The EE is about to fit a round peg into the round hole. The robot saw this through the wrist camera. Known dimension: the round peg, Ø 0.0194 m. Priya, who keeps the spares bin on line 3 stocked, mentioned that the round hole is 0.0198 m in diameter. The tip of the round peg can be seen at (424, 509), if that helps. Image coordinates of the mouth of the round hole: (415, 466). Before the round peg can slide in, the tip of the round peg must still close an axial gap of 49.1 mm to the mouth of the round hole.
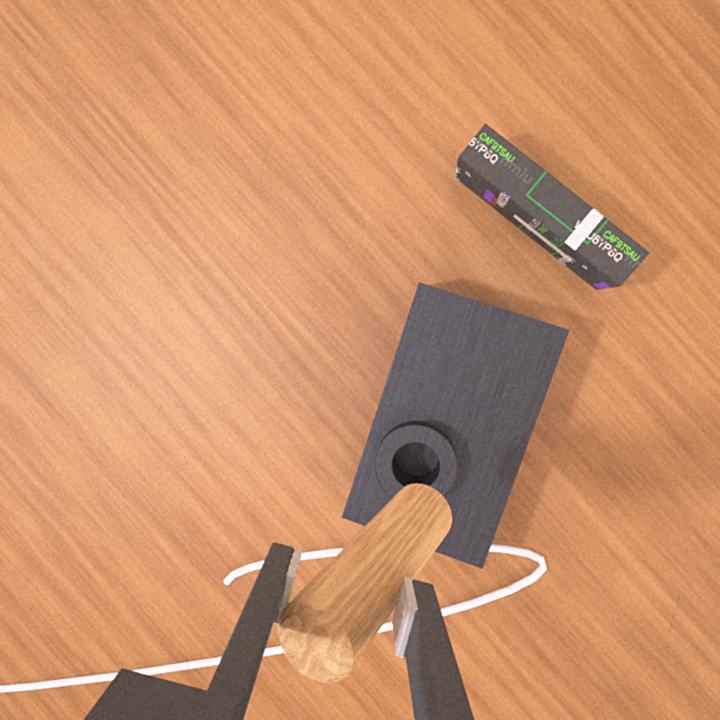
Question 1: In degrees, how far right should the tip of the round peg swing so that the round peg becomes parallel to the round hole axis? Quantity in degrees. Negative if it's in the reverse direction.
-20

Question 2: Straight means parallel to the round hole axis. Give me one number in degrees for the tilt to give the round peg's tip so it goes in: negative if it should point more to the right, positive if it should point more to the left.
+20°

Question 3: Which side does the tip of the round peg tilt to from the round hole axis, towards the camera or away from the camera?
Towards

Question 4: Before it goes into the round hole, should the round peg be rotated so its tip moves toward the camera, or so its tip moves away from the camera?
It should be rotated so its tip moves away from the camera.

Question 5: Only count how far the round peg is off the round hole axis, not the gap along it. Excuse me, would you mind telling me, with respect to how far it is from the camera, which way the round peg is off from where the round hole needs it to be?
Too far from the camera

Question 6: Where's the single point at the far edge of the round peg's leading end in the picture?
(424, 531)

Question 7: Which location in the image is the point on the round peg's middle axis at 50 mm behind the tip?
(350, 598)

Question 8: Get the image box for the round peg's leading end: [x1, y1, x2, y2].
[402, 487, 447, 532]

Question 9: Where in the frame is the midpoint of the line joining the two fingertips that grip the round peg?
(347, 584)

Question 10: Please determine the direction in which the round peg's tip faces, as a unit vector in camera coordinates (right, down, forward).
[0.46, -0.21, 0.86]

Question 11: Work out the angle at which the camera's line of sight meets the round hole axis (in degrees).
15 deg

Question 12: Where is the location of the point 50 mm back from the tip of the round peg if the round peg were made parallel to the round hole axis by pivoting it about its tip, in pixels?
(421, 582)

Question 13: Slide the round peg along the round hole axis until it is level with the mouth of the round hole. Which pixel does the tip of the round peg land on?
(426, 468)

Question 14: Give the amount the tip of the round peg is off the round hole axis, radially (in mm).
4.5 mm

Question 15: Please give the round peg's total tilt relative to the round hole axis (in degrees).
22 deg
